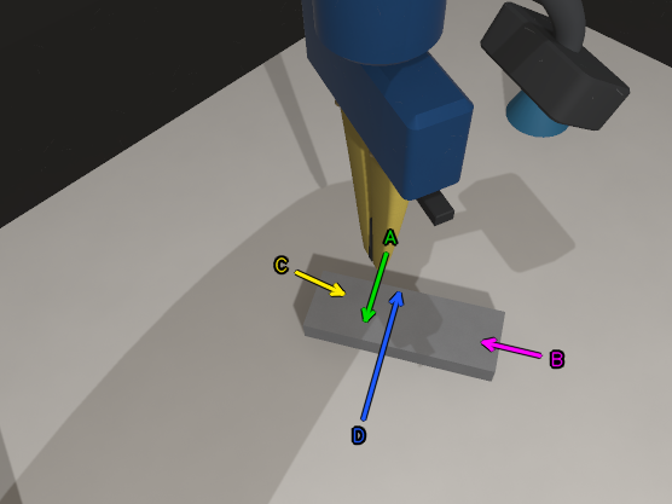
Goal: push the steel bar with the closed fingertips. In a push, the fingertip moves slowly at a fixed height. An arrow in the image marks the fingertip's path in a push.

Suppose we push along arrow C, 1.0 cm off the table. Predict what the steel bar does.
It slides along with almost no turn.
